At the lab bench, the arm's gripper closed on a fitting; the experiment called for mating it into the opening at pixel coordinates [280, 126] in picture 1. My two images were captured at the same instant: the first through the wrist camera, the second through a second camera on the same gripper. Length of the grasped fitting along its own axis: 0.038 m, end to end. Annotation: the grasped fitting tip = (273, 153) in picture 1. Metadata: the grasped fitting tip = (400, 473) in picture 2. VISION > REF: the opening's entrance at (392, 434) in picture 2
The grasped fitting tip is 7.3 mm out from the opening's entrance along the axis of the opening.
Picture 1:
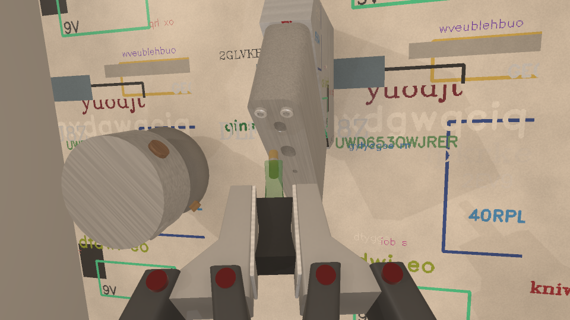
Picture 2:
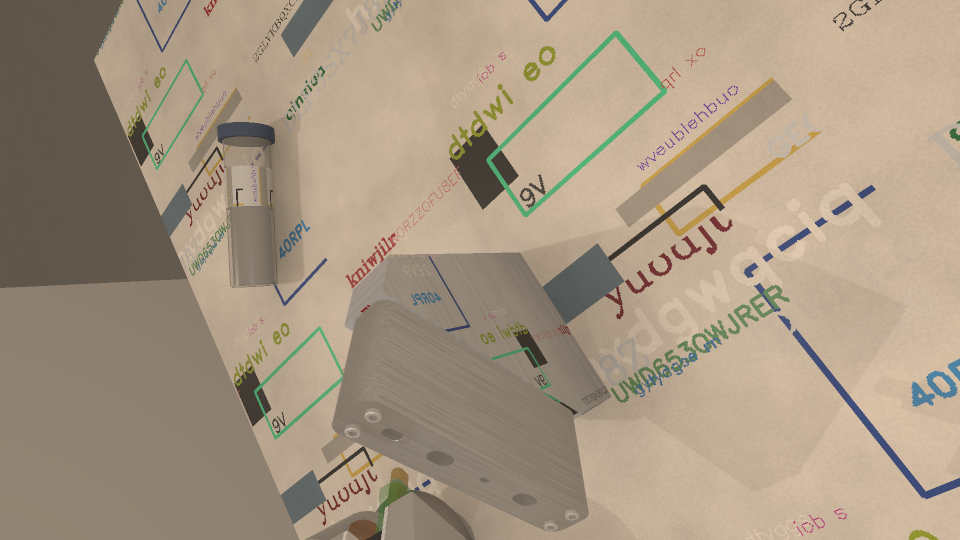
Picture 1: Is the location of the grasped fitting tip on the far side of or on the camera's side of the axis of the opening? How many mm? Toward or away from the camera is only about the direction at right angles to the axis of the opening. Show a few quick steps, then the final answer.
Picture 1: tip at (273, 153), opening at (280, 126)
Picture 2: tip at (400, 473), opening at (392, 434)
Let g be the gap along the axis, d the offset away from picture 1's camera, and s the offset to the right in picture 1
s ≈ -0.7 mm
In picture 1 it looks 9.2 mm out along the axis: 0.82 g + 0.57 d = 9.2
In picture 2 it looks 3.1 mm across the axis (right is positive): 0.64 d + 0.76 s = 3.1
Solving: g = 7.3 mm, d = 5.7 mm
Final answer: 5.7 mm to the far side
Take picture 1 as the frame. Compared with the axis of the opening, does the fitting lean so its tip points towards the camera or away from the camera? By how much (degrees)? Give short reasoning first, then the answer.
If it were straight, the fitting would be seen about 60° from end-on
It's seen about 50° from end-on
Its back end leans 60 - 50 = 10° towards the camera, so its tip points away from the camera
Final answer: 10° away
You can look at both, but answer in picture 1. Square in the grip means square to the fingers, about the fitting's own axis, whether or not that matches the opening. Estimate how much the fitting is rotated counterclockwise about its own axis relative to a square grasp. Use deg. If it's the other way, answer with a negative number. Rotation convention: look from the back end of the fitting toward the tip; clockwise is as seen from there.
0
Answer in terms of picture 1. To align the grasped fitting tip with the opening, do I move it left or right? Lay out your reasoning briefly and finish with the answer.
Tip at (273, 153), opening at (280, 126)
Gap along the axis ≈ 7.3 mm
Pushed straight in, it lands at (276, 135)
Its miss has a component of 2.0 px left
Scale that way ≈ 2.99 px/mm
Offset = 2.0 / 2.99 = 0.7 mm
Final answer: Right
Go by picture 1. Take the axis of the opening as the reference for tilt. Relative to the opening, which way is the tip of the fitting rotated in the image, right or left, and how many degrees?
Left, 8 degrees
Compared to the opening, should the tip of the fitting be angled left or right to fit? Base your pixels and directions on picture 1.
Right.
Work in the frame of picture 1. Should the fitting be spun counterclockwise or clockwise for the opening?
Counterclockwise
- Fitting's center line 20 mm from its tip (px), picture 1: (274, 205)
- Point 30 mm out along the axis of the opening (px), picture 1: (265, 212)
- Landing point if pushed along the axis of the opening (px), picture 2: (402, 447)
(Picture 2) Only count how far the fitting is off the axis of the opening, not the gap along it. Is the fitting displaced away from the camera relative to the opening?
Yes
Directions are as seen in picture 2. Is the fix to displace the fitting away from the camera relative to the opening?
No
